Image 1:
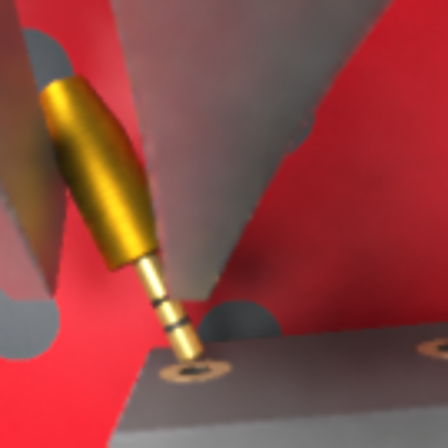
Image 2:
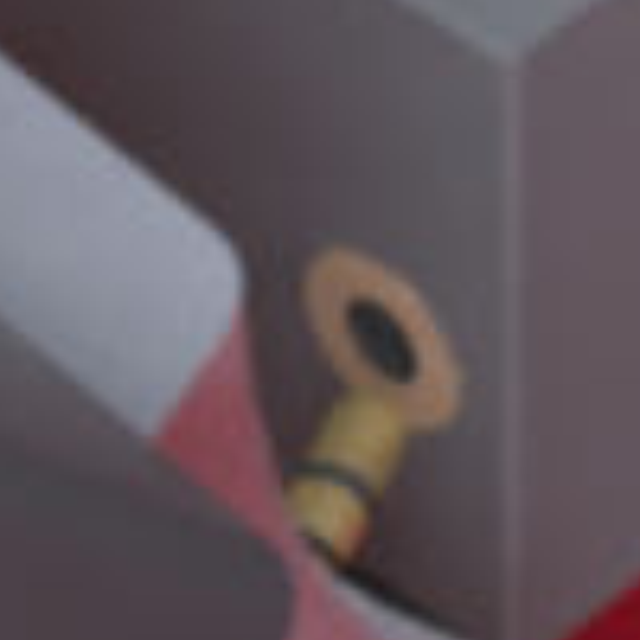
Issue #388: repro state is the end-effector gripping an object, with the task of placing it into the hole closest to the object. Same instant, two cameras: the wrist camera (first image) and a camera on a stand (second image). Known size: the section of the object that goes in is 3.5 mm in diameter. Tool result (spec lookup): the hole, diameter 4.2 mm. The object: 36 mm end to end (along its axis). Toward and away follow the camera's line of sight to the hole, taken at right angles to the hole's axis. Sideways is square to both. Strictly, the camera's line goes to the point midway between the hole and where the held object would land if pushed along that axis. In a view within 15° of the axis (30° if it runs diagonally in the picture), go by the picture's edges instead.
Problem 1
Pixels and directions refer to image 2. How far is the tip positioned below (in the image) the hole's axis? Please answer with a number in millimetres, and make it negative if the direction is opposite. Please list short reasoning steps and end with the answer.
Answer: Tip at (378, 414), hole at (382, 340)
Gap along the axis ≈ 0.6 mm
Pushed straight in, it lands at (388, 406)
Its miss has a component of 56.6 px down in the image
Scale that way ≈ 24.37 px/mm
Offset = 56.6 / 24.37 = 2.3 mm
Answer: 2.3
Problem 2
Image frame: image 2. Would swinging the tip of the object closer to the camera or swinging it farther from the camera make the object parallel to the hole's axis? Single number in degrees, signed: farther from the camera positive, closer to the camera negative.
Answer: -6
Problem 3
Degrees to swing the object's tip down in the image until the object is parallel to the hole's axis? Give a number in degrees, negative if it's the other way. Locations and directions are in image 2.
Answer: 21
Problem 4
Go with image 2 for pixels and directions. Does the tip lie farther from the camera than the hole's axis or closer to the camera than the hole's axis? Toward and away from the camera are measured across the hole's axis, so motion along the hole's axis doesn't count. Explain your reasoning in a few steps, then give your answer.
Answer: Image 2: tip at (378, 414), hole at (382, 340)
Image 1: tip at (193, 358), hole at (195, 370)
Let g be the gap along the axis, d the offset away from image 2's camera, and s the offset downward in image 2
s ≈ 2.3 mm
In image 2 it looks 1.9 mm out along the axis: 0.86 g + 0.51 d = 1.9
In image 1 it looks 0.0 mm across the axis (right is positive): 0.62 d - 0.78 s = 0.0
Solving: g = 0.5 mm, d = 2.9 mm
Answer: farther
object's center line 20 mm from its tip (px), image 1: (121, 211)
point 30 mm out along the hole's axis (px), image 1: (167, 108)
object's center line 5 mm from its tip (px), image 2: (330, 503)
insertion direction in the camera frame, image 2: [0.68, -0.51, 0.53]
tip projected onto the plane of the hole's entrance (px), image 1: (193, 363)
